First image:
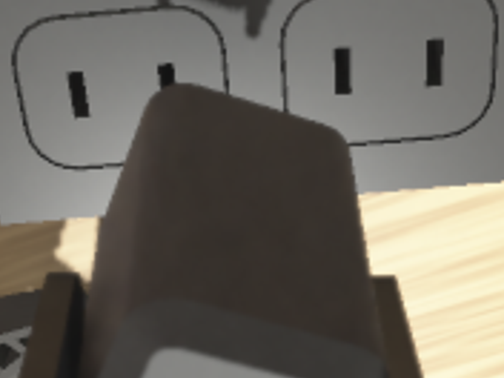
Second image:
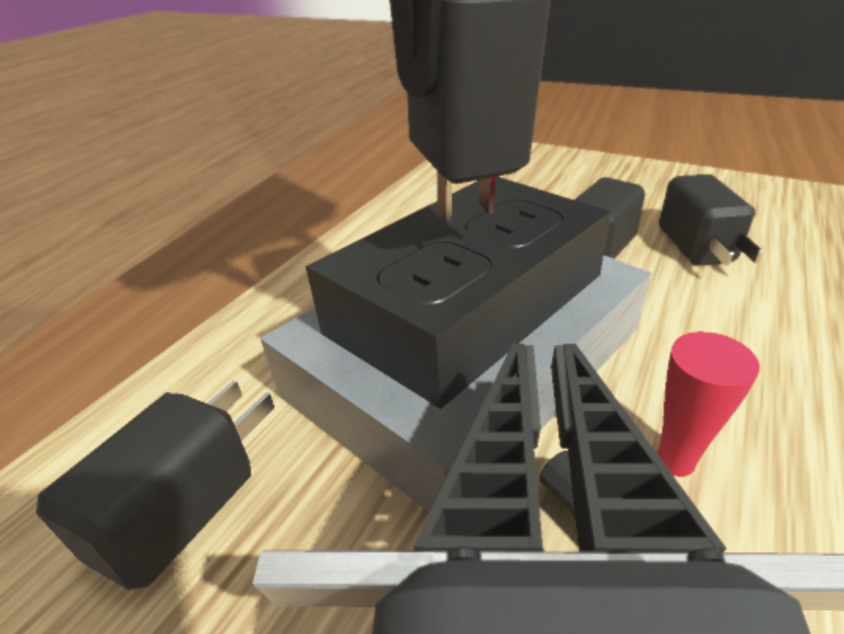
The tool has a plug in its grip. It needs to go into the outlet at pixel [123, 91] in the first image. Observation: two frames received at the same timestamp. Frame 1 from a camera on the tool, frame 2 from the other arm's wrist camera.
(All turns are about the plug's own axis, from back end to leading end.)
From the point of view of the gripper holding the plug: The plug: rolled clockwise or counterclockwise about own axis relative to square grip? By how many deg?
20 degrees clockwise
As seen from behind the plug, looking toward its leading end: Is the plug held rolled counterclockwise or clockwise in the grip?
clockwise
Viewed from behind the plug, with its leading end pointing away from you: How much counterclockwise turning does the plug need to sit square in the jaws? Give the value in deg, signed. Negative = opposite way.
20
